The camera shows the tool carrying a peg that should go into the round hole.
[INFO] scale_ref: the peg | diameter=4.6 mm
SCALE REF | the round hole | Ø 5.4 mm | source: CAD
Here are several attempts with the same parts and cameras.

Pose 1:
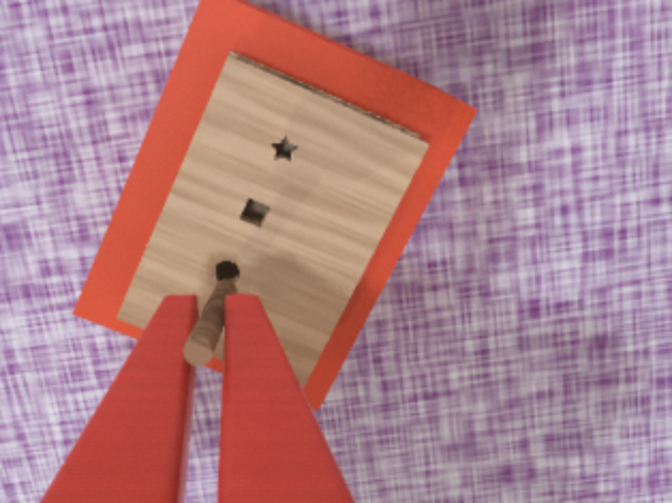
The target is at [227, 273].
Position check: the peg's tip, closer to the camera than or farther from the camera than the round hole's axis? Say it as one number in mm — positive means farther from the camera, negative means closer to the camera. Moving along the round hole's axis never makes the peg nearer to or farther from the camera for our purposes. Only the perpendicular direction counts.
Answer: 1.4
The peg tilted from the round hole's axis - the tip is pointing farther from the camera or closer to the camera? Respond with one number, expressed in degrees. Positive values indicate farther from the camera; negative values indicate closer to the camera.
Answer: 9
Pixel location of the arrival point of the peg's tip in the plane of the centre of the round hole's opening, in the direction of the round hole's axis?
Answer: [227, 279]

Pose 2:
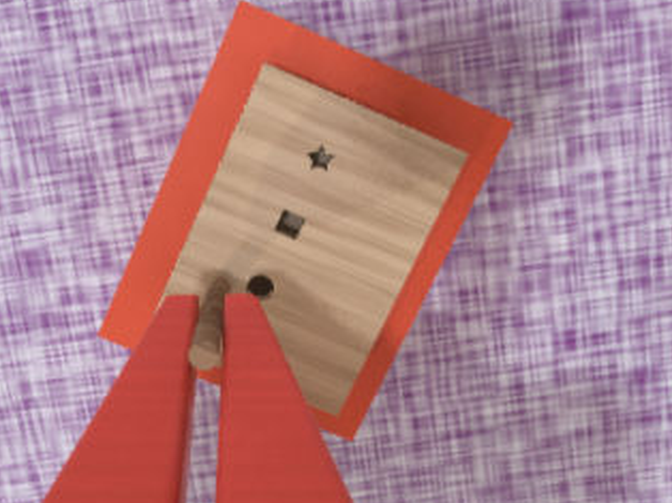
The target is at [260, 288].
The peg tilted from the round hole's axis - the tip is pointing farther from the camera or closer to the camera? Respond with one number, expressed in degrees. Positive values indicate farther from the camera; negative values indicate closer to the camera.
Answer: 2
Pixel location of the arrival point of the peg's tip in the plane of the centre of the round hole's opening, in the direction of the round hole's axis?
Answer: [219, 287]

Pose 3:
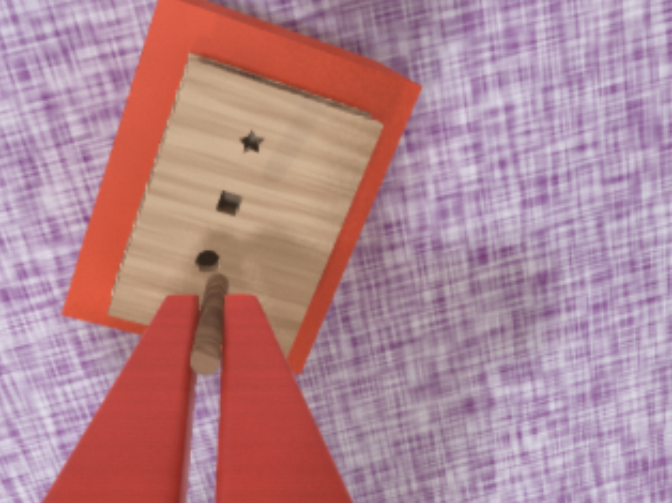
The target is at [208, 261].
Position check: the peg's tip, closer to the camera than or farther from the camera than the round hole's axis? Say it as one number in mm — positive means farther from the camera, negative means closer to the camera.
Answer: -2.0
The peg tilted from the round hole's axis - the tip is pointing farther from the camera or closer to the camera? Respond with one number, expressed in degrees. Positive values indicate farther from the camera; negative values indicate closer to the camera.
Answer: 8
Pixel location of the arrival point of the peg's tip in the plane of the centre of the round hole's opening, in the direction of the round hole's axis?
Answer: [213, 252]

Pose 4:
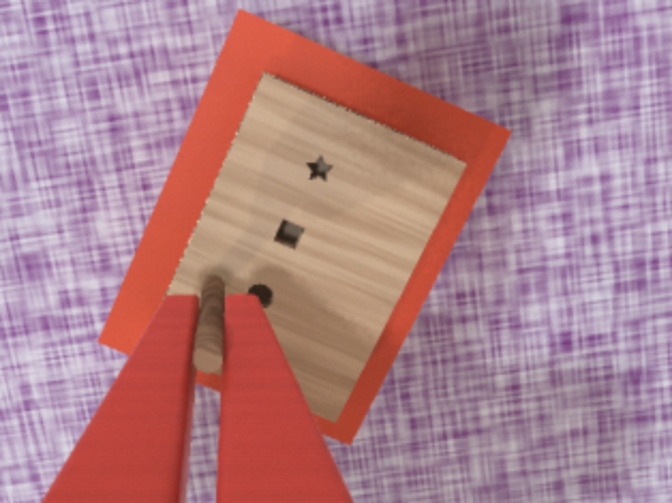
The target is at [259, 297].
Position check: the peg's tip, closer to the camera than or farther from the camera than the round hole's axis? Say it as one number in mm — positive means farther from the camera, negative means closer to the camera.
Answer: -1.9
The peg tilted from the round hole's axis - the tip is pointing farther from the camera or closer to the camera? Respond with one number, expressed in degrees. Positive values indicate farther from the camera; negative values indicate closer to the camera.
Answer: 2
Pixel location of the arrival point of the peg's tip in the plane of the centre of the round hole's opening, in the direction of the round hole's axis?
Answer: [213, 284]

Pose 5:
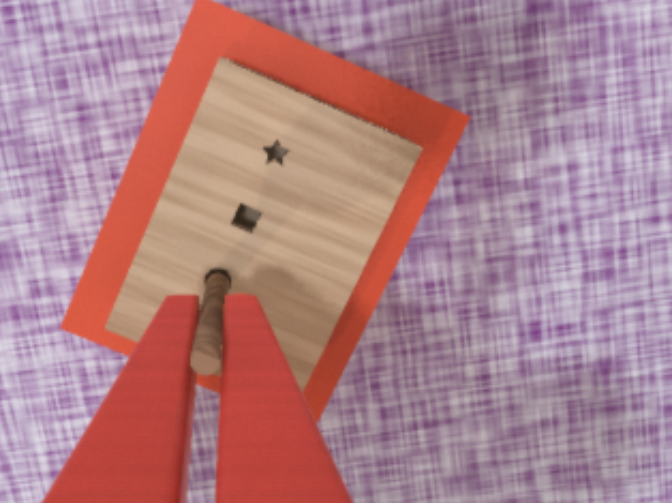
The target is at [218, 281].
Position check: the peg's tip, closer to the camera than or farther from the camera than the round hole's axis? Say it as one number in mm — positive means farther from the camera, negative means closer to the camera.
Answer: 0.0
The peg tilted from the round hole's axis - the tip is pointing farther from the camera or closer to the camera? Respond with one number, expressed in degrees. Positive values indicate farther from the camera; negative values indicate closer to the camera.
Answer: 0
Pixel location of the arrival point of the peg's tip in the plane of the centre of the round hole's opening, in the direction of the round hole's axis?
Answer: [218, 281]

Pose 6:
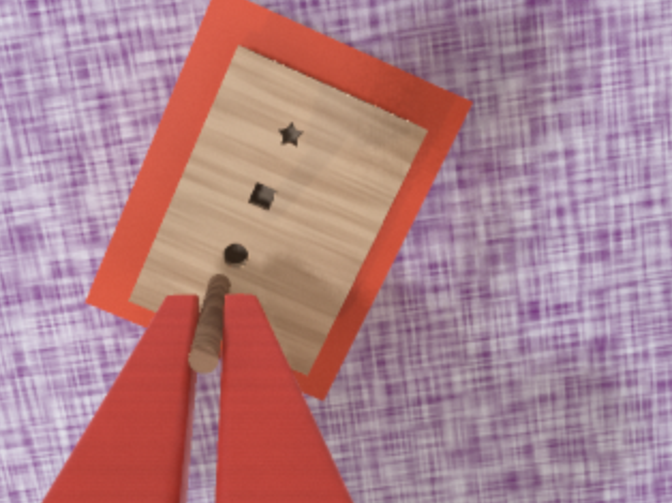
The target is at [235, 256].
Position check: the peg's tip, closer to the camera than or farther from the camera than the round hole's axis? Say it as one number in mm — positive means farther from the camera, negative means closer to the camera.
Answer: 2.9
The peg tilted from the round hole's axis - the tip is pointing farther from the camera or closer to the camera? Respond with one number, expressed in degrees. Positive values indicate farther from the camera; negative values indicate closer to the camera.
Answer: 1
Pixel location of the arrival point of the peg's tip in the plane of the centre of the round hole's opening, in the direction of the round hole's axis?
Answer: [222, 266]

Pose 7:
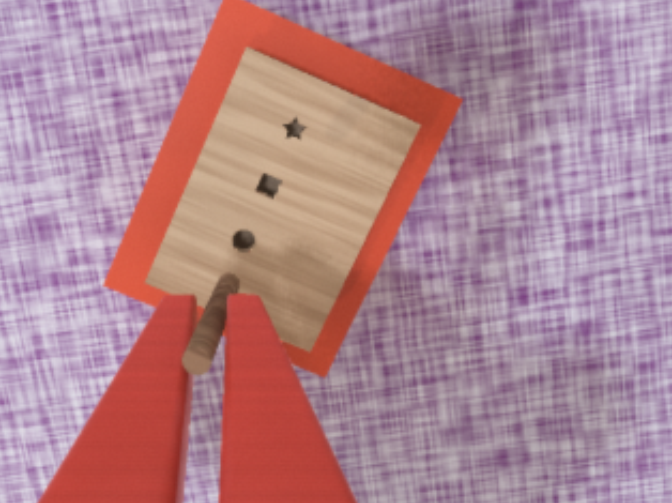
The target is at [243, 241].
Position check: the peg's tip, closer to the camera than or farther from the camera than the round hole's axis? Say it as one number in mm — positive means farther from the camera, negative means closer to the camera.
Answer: 2.1
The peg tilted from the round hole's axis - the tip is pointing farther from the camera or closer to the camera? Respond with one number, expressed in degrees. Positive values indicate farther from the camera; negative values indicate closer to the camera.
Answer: -1
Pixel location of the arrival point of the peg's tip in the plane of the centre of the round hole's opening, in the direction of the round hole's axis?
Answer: [233, 248]

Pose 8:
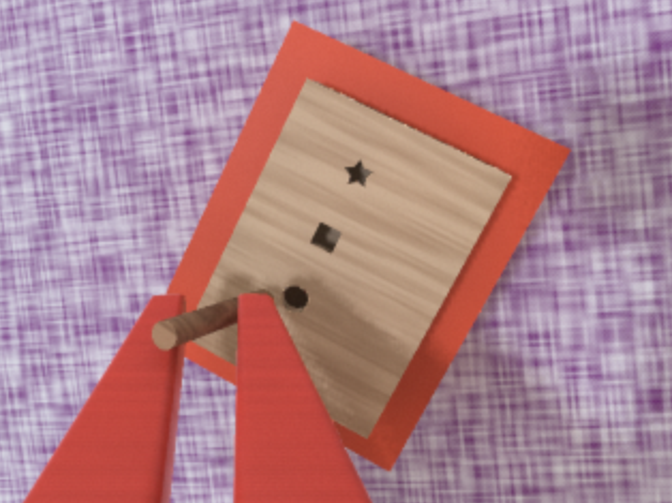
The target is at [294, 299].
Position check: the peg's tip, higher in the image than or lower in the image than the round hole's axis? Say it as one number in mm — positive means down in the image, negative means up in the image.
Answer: -0.9
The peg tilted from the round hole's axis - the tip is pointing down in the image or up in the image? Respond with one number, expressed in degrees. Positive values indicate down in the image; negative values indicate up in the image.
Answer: 5
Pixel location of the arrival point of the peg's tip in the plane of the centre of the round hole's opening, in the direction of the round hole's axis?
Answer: [268, 293]
